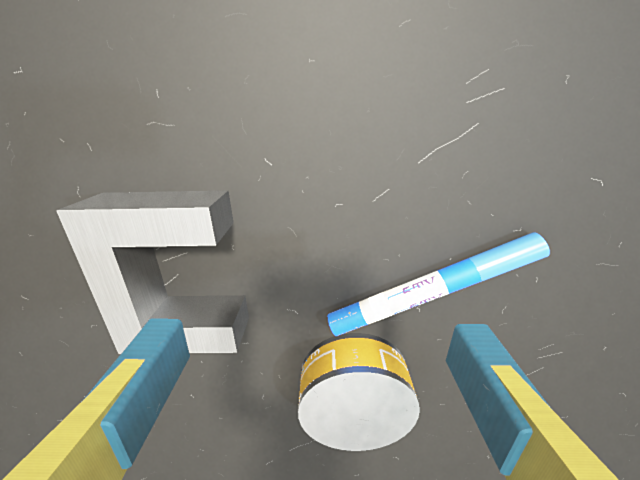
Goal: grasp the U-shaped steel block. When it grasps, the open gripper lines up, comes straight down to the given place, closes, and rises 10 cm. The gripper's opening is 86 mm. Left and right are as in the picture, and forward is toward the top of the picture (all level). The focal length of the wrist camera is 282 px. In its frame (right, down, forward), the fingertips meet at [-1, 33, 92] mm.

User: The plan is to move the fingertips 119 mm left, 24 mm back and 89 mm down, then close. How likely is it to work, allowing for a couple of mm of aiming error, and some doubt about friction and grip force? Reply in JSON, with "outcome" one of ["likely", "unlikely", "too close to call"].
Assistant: {"outcome": "likely"}

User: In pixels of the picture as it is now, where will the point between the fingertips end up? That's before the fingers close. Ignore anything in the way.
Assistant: [137, 266]
